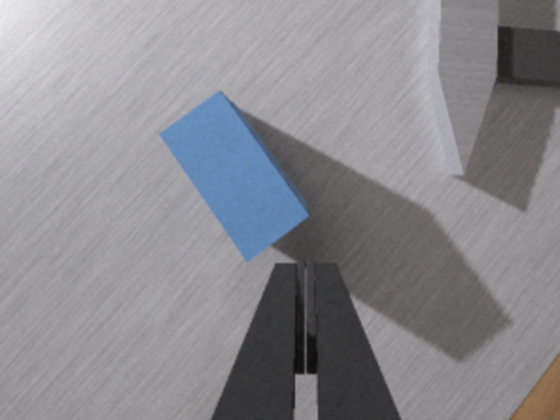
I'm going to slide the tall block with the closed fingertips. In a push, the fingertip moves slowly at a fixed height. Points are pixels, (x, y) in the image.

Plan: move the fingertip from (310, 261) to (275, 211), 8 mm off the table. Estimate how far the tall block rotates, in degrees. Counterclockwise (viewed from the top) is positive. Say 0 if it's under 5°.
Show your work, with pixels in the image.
In the image, it goes mostly up.
The center of mass is at (242, 173). Projected to the push's height, it's at (248, 173).
The push's line passes through the center of mass.
Pushing up, through the center of mass, slides it with almost no turn.
Answer: 0
